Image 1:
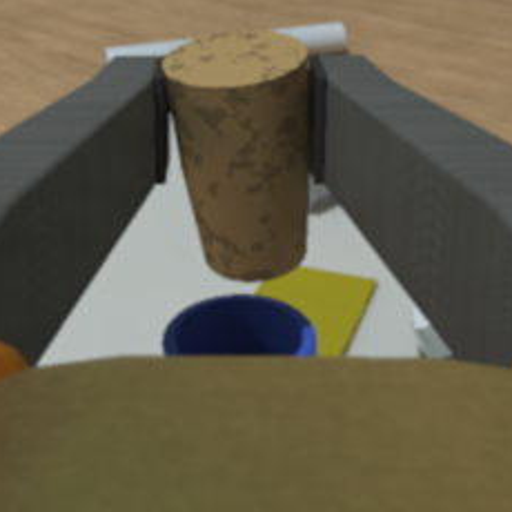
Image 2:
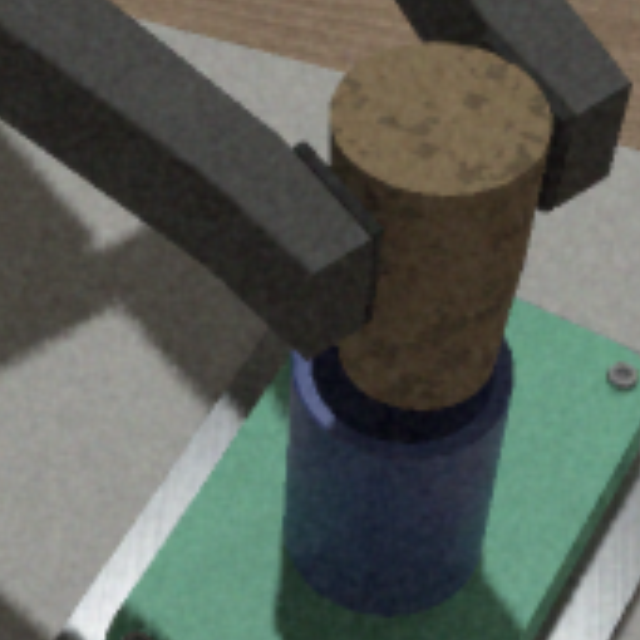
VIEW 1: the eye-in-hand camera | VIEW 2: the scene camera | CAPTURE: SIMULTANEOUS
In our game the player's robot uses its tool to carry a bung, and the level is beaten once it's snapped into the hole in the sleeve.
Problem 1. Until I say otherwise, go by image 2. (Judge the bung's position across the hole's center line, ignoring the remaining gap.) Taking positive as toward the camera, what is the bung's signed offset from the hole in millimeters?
+7 mm
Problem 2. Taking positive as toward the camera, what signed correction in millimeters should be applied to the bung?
-7 mm
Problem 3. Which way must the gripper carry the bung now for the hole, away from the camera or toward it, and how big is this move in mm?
Away from the camera, 7 mm.
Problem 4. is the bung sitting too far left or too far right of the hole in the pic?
too far right
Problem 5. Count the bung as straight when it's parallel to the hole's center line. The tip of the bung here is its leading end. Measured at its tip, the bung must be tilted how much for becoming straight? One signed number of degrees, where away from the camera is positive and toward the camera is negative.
+6°
